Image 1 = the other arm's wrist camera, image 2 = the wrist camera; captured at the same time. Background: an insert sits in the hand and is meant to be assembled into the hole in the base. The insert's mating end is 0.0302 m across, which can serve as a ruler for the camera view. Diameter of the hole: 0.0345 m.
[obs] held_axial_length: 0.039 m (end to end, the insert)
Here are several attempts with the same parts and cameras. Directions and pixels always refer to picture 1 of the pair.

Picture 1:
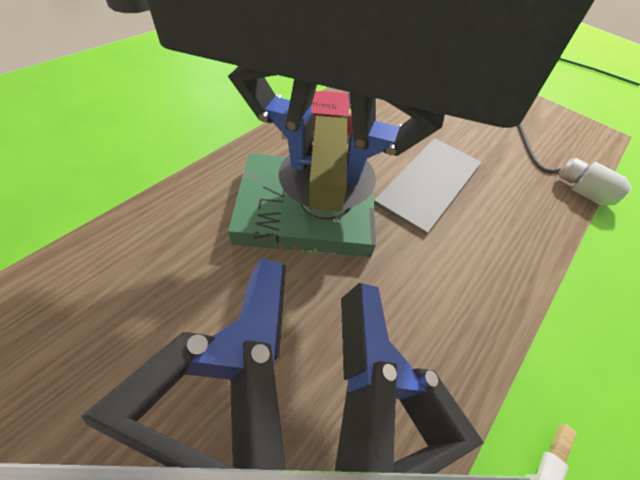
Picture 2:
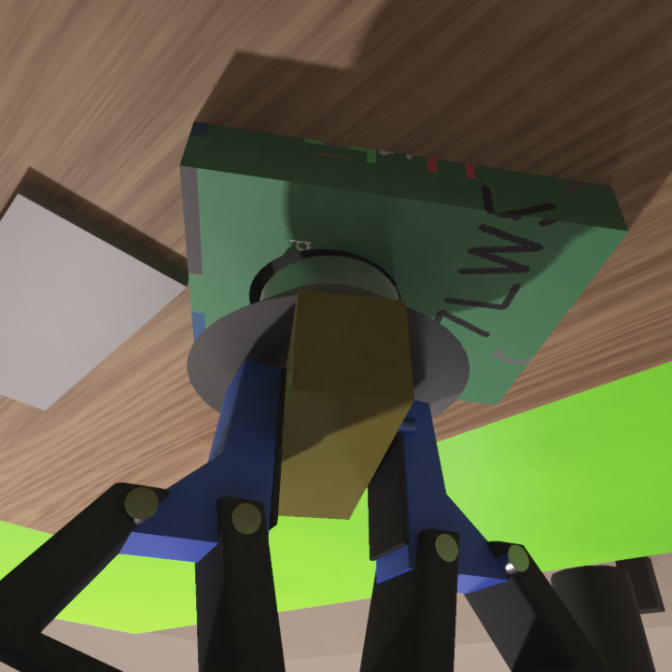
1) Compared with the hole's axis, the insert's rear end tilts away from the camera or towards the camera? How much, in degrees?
Away, 1°

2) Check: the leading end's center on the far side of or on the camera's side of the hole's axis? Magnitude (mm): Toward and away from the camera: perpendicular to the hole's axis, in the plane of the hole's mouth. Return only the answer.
Camera's side, 3.8 mm
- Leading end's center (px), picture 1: [325, 200]
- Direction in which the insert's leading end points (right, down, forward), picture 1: [-0.05, 0.59, 0.80]

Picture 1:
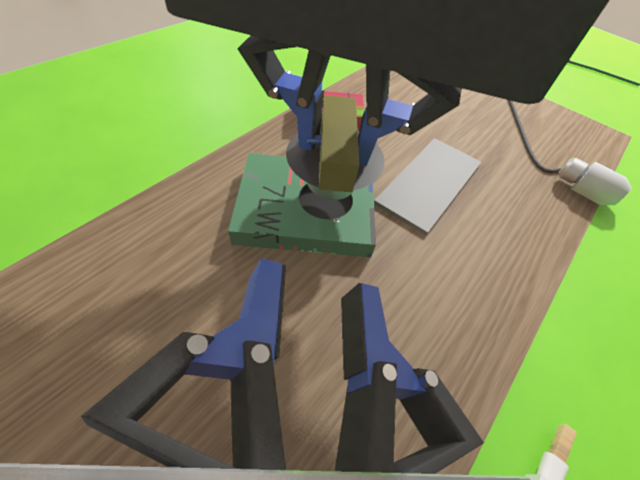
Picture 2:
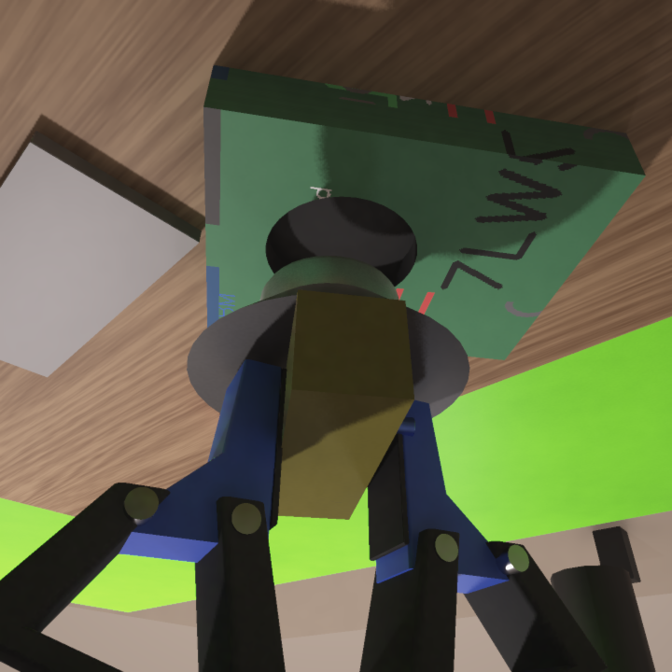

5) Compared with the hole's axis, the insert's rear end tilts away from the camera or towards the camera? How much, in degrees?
0°

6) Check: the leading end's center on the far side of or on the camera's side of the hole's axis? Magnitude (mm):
Far side, 3.0 mm
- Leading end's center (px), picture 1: [331, 182]
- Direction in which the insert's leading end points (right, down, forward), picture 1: [-0.09, 0.57, 0.81]

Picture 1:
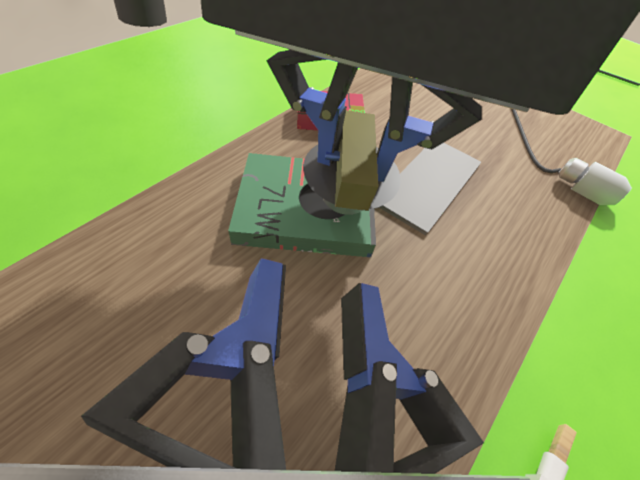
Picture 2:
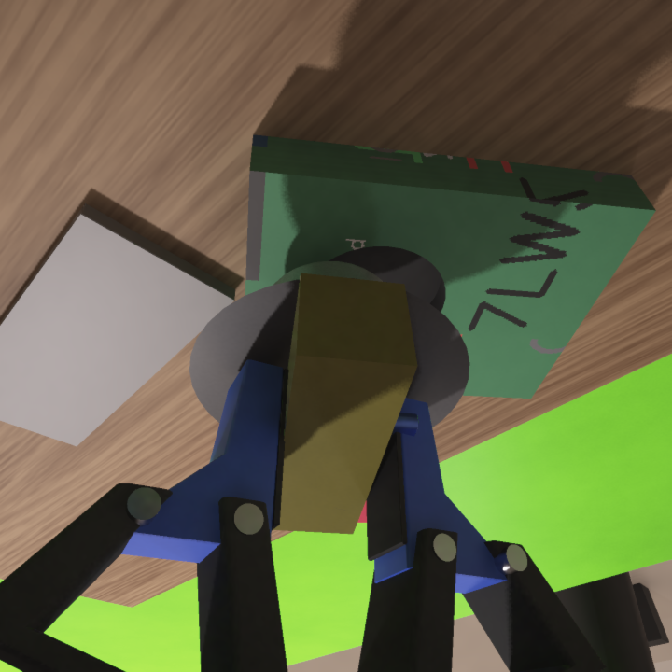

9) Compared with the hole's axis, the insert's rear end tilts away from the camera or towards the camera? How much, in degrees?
Towards, 1°

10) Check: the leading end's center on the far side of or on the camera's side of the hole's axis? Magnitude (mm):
Camera's side, 1.7 mm
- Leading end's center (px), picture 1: [345, 196]
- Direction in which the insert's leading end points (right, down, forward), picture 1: [-0.12, 0.55, 0.83]

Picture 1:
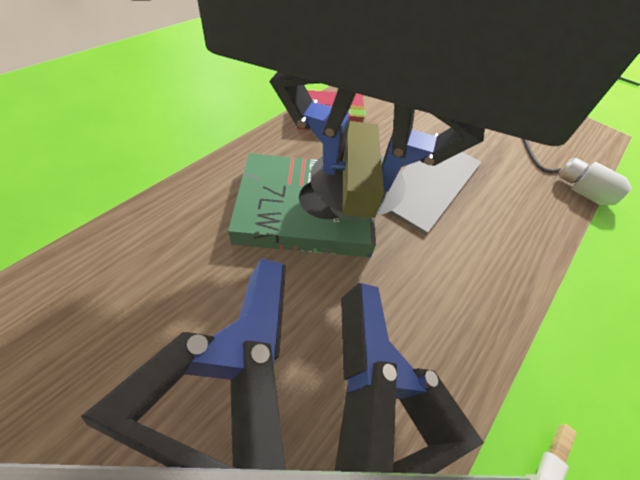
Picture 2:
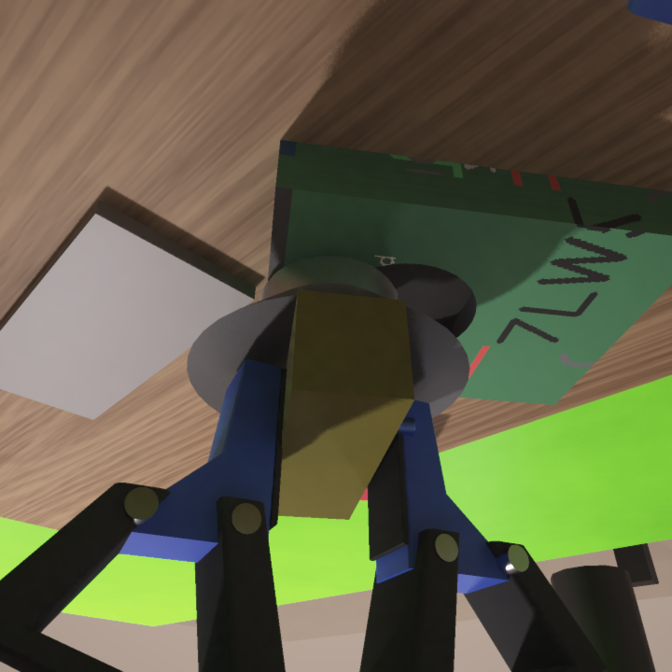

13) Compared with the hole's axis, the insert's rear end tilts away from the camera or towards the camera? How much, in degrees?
0°

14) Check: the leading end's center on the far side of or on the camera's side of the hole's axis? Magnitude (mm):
Camera's side, 1.1 mm
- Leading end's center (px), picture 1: [352, 204]
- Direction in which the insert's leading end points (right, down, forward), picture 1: [-0.09, 0.57, 0.81]

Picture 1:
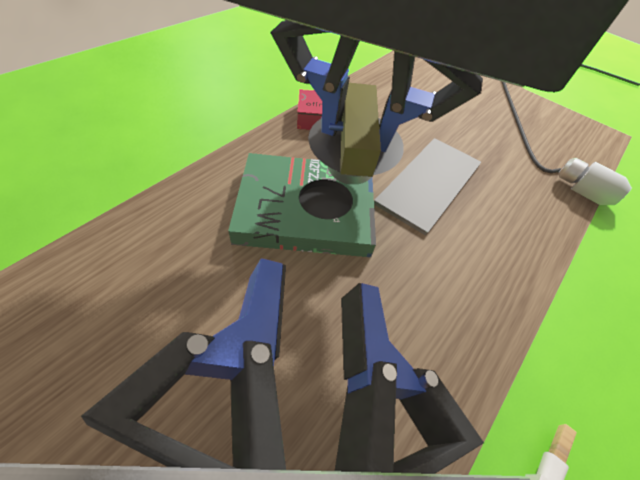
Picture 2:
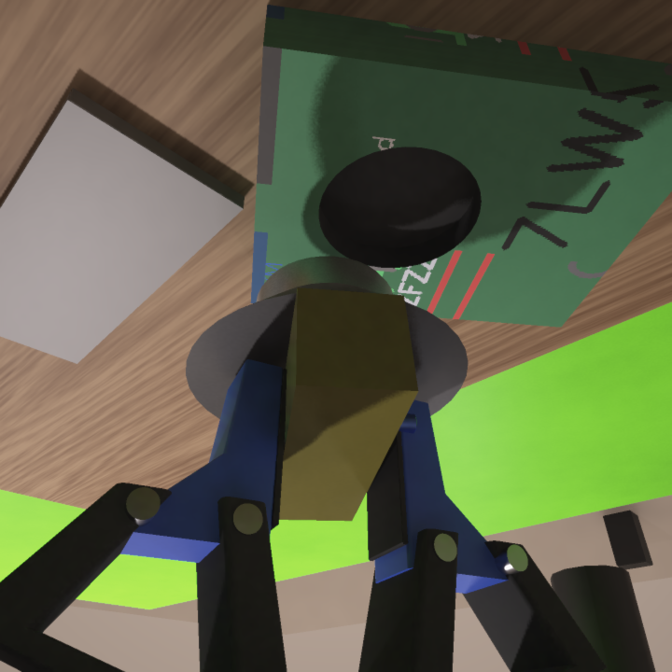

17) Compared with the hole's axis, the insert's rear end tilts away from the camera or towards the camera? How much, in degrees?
Towards, 2°

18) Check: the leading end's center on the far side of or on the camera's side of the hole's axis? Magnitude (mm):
Far side, 17.6 mm
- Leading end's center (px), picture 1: [350, 167]
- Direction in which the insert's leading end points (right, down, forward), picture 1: [-0.07, 0.55, 0.83]
